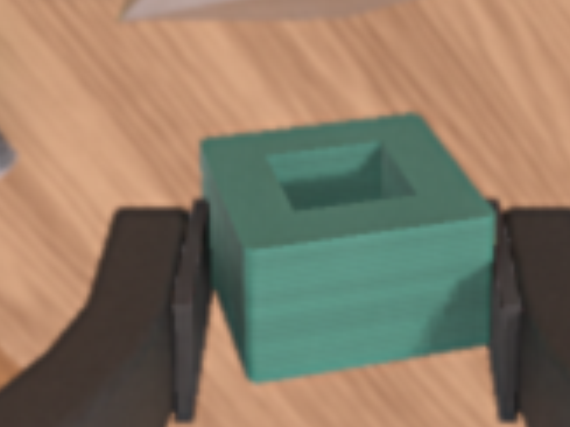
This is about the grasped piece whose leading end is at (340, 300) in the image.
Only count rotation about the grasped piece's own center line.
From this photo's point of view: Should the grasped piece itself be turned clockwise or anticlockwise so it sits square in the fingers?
Clockwise

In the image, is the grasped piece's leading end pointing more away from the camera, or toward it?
Away
